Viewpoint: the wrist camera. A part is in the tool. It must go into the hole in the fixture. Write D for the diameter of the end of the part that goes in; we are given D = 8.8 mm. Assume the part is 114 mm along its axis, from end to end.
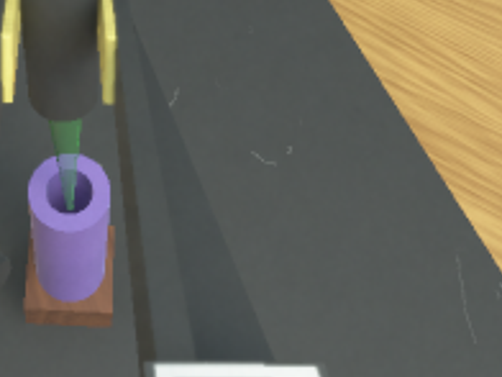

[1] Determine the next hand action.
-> Swing the part's back end 5° to the near side, pivoting on its tip. Move the part 4.9 mm to the far side. Then push it straight in.
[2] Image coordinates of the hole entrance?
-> (69, 191)
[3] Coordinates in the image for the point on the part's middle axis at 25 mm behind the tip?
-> (67, 158)
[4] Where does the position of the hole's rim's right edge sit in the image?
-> (93, 191)
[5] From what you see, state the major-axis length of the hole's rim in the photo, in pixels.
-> 48
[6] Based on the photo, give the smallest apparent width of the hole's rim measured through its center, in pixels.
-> 45
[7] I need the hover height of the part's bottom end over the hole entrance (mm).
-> 0.9
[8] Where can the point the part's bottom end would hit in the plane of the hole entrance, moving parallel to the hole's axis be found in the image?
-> (69, 208)
